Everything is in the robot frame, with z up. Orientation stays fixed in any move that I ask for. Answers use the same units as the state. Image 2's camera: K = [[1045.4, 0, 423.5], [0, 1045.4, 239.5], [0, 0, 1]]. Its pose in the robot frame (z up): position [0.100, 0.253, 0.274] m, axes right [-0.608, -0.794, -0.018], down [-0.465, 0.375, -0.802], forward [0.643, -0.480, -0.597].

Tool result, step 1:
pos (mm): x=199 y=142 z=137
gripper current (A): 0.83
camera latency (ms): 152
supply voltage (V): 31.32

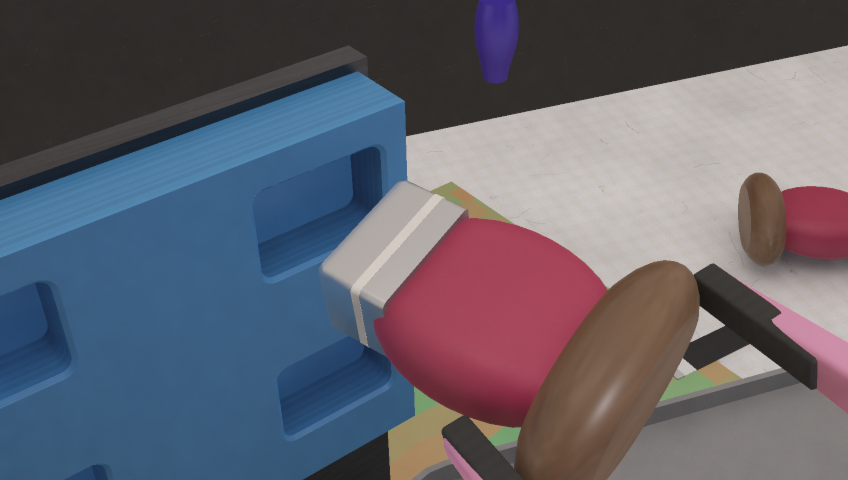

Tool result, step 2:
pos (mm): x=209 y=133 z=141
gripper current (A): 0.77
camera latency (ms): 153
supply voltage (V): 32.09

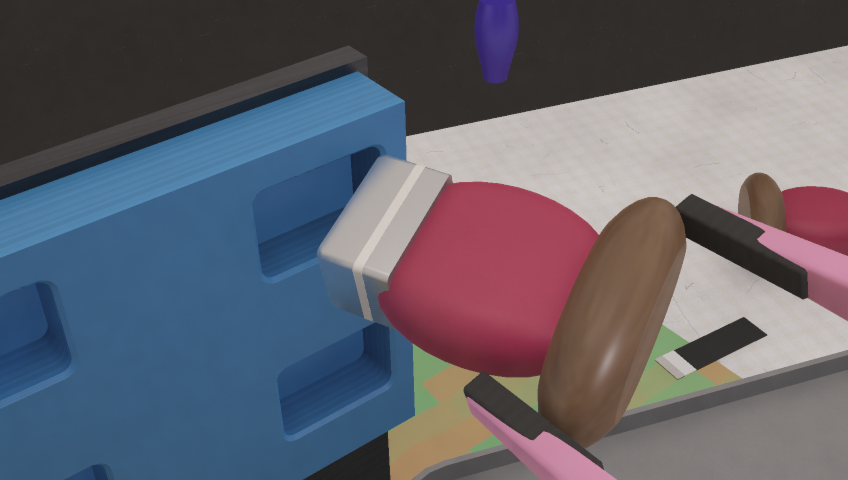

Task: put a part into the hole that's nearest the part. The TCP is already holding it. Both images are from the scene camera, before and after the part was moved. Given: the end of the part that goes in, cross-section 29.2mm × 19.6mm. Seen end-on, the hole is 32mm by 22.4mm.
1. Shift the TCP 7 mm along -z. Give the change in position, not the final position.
x=0 y=0 z=-7
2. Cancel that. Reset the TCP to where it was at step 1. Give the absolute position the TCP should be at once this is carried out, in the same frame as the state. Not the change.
x=199 y=142 z=137
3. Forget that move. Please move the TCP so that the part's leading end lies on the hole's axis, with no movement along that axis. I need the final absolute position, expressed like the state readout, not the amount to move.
x=209 y=136 z=142
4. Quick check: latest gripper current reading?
0.77 A
